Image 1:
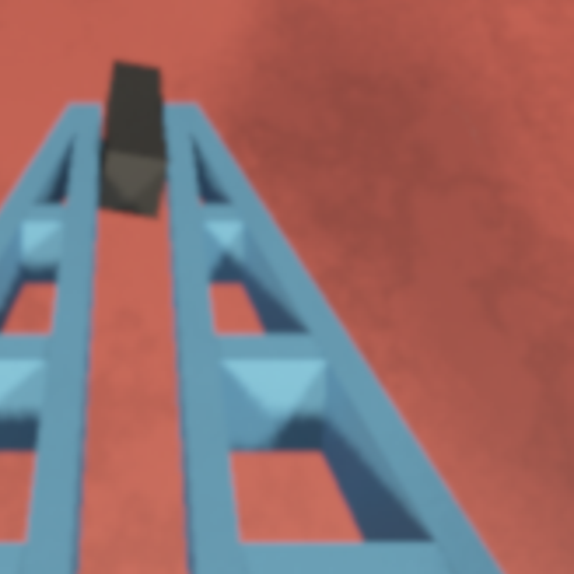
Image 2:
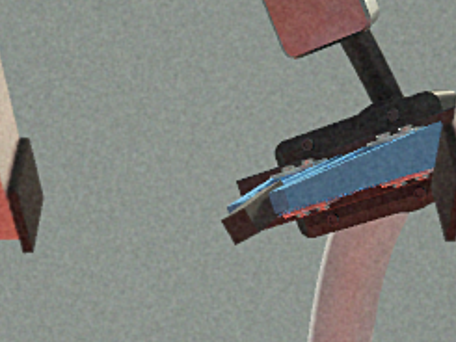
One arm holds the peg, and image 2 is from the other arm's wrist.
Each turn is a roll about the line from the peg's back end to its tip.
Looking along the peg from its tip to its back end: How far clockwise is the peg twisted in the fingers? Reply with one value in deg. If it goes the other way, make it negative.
-10.0
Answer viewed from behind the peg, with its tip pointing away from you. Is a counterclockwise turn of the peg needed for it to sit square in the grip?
yes
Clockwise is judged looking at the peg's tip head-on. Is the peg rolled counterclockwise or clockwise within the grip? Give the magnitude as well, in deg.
10.0° counterclockwise
